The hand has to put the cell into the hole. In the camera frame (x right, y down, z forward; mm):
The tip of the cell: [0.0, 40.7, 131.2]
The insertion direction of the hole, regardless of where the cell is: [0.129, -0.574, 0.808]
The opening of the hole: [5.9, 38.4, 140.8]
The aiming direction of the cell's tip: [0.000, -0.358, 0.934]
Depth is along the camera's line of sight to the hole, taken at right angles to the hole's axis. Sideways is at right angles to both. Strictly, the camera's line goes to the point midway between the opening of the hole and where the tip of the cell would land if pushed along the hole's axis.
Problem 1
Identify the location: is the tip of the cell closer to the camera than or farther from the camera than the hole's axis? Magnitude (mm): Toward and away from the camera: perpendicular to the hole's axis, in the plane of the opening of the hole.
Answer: Closer, 3.4 mm
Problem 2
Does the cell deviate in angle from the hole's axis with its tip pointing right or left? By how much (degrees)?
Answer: Left, 6°
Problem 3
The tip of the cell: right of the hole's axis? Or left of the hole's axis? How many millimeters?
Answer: Left, 4.9 mm
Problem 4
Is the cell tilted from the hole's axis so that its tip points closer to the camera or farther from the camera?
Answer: Farther
